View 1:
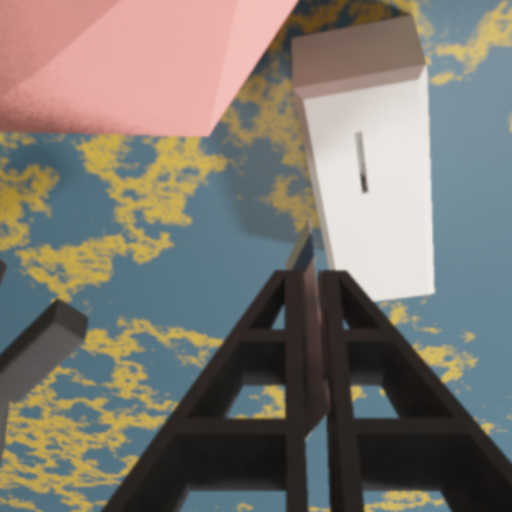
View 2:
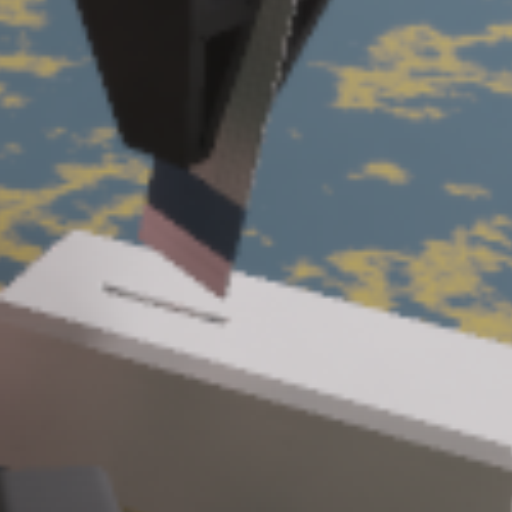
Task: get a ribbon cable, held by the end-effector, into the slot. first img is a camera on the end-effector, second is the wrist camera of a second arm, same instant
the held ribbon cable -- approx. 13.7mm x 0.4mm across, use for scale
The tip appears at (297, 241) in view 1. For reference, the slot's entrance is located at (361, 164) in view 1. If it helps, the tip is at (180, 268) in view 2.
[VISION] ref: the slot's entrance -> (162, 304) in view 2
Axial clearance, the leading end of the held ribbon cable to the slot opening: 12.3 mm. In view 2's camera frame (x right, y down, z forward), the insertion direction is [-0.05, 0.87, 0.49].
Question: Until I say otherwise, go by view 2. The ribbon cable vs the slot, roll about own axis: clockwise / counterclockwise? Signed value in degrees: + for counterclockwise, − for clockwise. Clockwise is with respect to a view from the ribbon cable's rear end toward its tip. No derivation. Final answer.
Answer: -29
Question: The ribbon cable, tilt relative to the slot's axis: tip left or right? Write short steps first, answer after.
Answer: Tip at (180, 268)
10 mm back along its center line: (200, 177)
If it were straight, that would be at (191, 176)
The difference has a component of 9.9 px right
At about 10.36 px/mm, that's 9.9 / 10.36 = 1.0 mm
Its rear end leans asin(1.0 / 10) = 6° that way, so its tip points left
Answer: Left
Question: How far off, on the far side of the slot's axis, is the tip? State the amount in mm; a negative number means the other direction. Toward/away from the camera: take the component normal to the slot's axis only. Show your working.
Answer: View 2: tip at (180, 268), slot at (162, 304)
View 1: tip at (297, 241), slot at (361, 164)
Let g be the gap along the axis, d the offset away from view 2's camera, and s the offset to the right in view 2
s ≈ 1.5 mm
In view 2 it looks 3.7 mm out along the axis: 0.89 g + 0.46 d = 3.7
In view 1 it looks -14.0 mm across the axis (right is positive): 0.94 d + 0.34 s = -14.0
Solving: g = 12.1 mm, d = -15.4 mm
Answer: -15.4
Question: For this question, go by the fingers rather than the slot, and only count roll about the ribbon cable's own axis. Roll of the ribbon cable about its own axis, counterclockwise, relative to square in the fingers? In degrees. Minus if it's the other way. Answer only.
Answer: -17
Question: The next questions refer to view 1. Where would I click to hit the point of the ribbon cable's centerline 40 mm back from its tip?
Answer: (313, 428)
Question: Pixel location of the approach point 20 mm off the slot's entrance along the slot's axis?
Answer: (369, 233)
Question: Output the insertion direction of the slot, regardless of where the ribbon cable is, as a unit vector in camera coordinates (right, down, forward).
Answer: [0.01, -0.76, 0.65]
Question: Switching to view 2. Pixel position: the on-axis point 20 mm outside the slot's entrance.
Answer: (180, 135)
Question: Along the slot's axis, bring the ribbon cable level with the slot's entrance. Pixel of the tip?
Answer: (168, 375)
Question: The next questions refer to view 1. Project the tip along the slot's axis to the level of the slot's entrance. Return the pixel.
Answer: (296, 200)
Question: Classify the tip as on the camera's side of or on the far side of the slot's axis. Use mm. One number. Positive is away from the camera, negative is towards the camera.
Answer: 7.8
